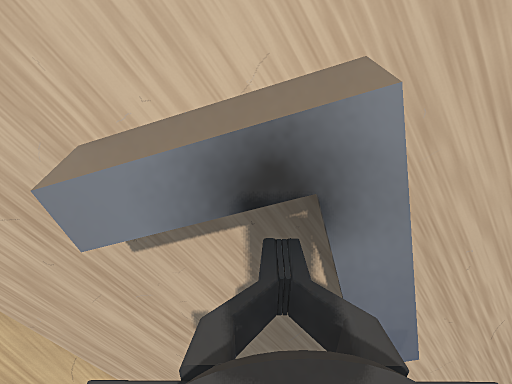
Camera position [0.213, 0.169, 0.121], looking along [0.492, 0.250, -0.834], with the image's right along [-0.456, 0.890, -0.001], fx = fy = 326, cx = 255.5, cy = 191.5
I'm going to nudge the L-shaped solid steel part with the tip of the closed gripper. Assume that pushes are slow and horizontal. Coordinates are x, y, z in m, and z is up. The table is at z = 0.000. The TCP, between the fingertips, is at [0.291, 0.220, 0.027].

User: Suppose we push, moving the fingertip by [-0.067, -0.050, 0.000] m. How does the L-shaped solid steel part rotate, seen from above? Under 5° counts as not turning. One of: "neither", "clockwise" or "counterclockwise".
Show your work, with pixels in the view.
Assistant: The push goes from [280, 257] to [237, 25].
In the view, it goes mostly up.
The center of mass is at [299, 214]. Projected to the push's height, it's at [303, 231].
The push's line passes left of the center of mass.
Pushing up, left of the center of mass, turns it clockwise.
Answer: clockwise
